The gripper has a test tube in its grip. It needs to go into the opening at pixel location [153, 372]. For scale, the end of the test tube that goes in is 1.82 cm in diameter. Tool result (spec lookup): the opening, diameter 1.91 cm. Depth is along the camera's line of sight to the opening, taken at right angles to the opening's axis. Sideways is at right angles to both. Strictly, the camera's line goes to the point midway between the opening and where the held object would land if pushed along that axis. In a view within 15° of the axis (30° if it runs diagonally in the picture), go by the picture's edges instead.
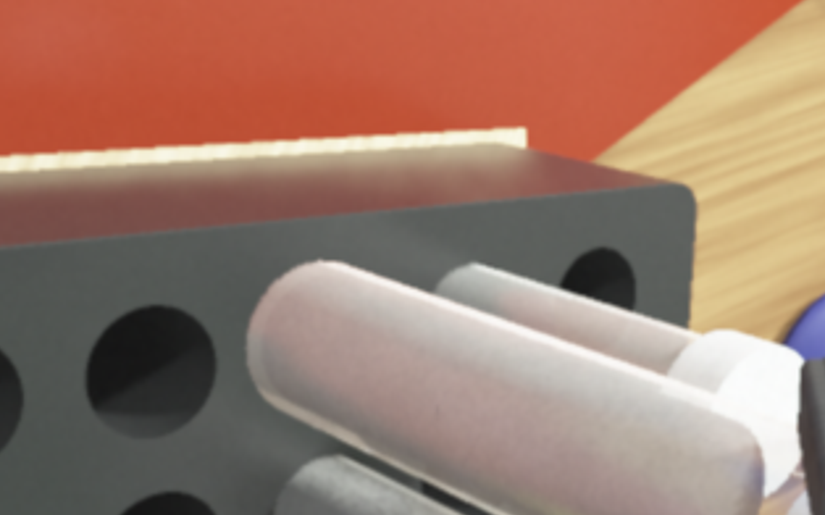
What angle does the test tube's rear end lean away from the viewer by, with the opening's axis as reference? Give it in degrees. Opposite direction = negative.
0
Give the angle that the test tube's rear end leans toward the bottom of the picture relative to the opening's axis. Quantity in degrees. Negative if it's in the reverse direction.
0
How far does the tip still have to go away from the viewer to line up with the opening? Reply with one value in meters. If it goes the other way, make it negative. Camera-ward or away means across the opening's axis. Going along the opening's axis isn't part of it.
0.0088
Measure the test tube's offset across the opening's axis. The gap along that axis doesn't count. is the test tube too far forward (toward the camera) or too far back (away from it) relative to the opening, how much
too far forward, 8.8 mm
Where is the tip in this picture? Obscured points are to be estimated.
(313, 337)
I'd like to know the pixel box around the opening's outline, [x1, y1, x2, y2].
[85, 305, 216, 439]
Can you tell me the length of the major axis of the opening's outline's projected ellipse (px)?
140
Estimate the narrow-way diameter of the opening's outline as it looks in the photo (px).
124
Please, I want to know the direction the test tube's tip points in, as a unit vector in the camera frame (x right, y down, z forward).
[-0.71, -0.27, 0.65]
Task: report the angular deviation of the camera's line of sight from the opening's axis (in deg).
30
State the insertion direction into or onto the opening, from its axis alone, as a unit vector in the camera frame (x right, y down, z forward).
[-0.71, -0.27, 0.65]
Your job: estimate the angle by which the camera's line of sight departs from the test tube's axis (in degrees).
35
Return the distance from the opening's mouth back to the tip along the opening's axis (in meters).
0.0429
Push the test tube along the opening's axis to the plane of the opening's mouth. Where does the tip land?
(139, 265)
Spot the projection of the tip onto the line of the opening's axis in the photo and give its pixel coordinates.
(323, 459)
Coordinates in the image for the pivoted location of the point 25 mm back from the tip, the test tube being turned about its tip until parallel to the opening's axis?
(443, 391)
